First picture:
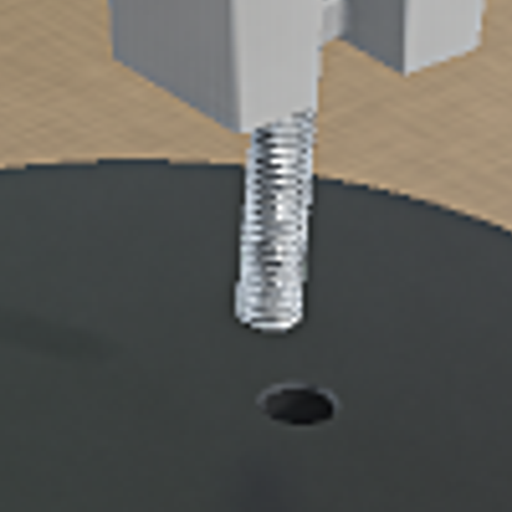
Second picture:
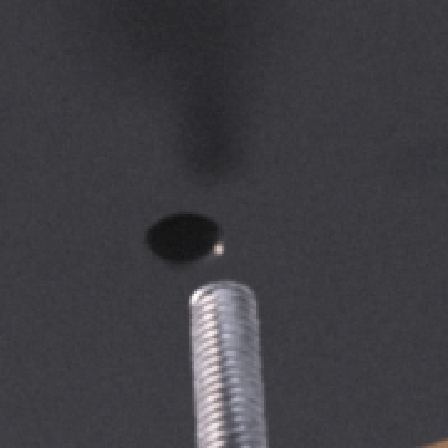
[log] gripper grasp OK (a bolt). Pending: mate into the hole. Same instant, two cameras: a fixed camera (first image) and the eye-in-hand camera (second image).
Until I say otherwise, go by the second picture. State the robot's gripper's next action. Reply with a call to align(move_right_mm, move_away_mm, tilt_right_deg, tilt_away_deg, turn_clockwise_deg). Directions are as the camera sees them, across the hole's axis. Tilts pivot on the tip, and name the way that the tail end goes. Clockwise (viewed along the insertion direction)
align(-3.2, 1.3, 0, -1, 0)
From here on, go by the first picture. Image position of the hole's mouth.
(298, 403)
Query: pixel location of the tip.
(268, 315)
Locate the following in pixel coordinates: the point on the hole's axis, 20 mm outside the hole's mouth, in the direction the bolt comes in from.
(310, 214)
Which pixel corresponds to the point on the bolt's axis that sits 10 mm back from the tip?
(275, 219)
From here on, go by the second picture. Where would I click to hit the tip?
(222, 300)
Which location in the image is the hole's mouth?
(184, 242)
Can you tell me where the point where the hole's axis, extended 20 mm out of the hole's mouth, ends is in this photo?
(193, 413)
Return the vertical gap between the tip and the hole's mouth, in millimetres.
8.6
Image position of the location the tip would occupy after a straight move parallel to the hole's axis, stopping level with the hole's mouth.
(218, 229)
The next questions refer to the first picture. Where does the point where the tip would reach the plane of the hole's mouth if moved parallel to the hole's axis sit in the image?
(264, 395)
